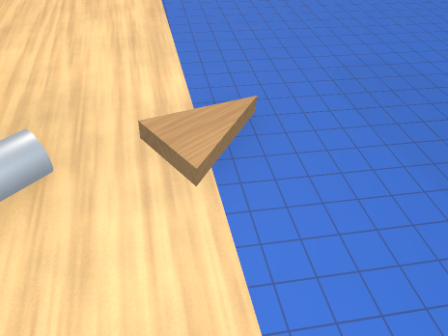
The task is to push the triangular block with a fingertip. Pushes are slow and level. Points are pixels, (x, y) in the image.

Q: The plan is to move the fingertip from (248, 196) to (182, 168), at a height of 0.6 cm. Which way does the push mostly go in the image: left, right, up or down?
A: left

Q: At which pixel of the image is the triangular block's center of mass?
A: (199, 134)

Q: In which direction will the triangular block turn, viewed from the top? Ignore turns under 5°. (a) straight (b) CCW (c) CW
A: c
